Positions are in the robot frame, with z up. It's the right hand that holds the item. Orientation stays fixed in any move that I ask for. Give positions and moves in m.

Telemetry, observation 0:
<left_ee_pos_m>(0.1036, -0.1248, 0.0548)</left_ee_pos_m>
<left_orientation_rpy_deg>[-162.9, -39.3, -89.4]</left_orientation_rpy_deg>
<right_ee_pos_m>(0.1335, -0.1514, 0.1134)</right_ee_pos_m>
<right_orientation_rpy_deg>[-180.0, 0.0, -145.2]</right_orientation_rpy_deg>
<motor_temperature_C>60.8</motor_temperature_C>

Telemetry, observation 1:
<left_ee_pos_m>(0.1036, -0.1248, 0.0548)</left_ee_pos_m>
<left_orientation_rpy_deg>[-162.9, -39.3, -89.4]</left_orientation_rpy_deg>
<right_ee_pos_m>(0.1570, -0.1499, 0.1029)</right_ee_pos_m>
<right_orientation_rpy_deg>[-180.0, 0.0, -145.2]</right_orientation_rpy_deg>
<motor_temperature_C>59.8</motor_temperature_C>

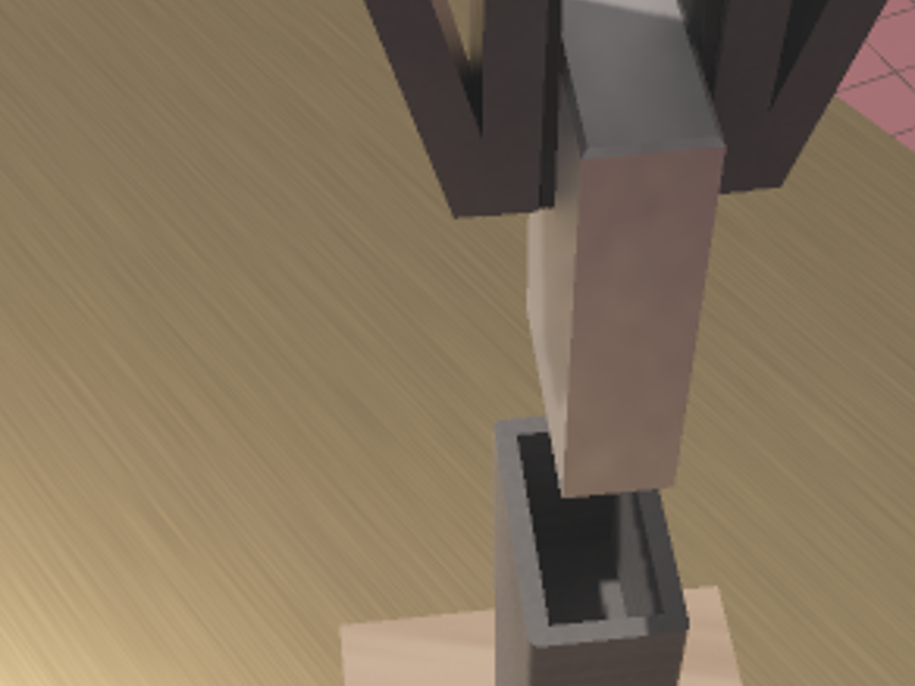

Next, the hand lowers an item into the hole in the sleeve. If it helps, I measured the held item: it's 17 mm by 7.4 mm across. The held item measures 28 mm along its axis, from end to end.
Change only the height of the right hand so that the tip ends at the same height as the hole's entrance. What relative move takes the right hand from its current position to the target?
(0.0000, 0.0000, -0.0138)
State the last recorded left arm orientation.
[-162.9, -39.3, -89.4]
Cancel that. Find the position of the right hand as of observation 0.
(0.1335, -0.1514, 0.1134)
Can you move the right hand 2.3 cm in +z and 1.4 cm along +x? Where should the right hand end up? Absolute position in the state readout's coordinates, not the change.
(0.1710, -0.1499, 0.1259)
